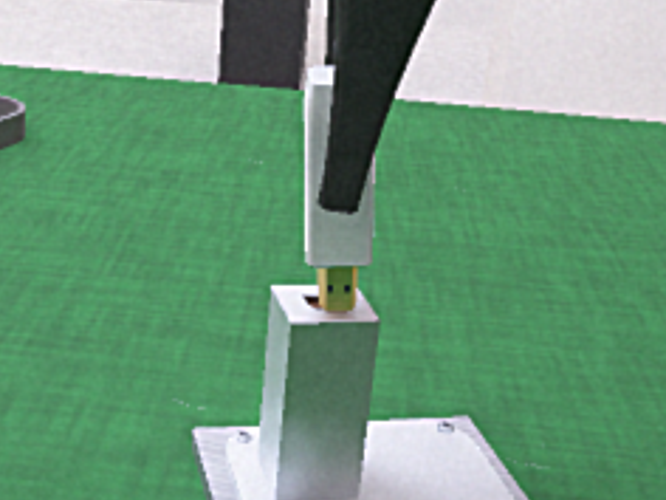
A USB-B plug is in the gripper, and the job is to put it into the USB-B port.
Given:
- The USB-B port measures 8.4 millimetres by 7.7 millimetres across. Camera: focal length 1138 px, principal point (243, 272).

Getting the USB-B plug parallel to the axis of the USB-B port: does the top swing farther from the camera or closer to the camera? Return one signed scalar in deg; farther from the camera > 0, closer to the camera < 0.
5

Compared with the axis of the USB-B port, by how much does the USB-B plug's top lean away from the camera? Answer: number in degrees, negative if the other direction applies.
-5

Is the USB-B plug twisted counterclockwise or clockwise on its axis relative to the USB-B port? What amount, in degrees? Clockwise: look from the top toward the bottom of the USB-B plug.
Unclear from this view: probably between 26° clockwise and 10° counterclockwise. A closer look or another angle would help.

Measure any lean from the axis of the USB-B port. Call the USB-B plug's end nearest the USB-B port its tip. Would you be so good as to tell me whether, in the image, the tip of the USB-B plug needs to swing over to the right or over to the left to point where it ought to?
It needs to swing 5° over to the left.

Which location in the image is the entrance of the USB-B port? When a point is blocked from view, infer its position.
(324, 301)

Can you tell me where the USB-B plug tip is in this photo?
(337, 303)

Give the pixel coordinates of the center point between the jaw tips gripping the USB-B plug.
(333, 194)

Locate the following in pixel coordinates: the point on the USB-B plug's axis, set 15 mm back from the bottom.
(338, 241)

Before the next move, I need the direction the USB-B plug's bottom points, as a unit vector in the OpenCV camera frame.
[0.03, 0.89, 0.46]

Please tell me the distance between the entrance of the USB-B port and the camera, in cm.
25.0 cm

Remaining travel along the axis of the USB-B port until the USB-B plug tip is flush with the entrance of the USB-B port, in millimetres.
1 mm

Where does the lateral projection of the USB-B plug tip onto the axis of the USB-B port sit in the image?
(324, 299)

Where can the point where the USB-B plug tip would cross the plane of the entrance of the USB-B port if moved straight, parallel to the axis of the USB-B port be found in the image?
(337, 306)
